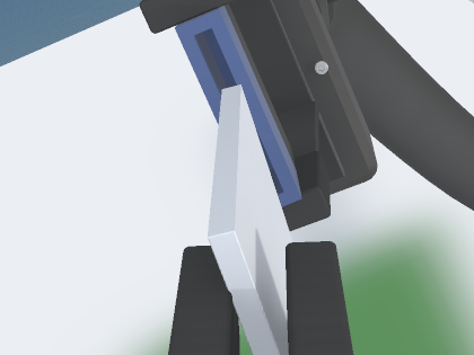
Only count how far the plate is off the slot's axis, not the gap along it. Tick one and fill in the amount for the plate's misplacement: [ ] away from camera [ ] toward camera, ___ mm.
Away from camera, 10.0 mm
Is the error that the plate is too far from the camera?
Yes
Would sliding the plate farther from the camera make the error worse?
Yes
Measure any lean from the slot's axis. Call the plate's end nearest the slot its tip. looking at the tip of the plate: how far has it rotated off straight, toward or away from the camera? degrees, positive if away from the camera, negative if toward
-13.4°
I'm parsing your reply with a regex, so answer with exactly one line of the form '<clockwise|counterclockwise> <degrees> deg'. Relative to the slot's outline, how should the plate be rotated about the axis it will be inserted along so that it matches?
counterclockwise 6.9 deg
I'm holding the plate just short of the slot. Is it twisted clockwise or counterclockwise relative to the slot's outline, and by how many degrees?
Clockwise, 6.9 degrees.
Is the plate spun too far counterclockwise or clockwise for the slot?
Clockwise
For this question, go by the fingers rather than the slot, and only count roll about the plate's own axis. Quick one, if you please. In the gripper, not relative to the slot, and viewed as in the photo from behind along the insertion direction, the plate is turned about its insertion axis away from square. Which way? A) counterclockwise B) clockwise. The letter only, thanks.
A
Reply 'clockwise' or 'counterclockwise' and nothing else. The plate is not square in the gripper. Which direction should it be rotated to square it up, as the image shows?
clockwise
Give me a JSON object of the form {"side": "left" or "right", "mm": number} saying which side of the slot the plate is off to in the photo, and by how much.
{"side": "right", "mm": 4.6}
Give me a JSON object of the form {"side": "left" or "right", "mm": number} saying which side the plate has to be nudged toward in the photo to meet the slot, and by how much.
{"side": "left", "mm": 4.6}
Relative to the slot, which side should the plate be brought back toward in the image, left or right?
Left
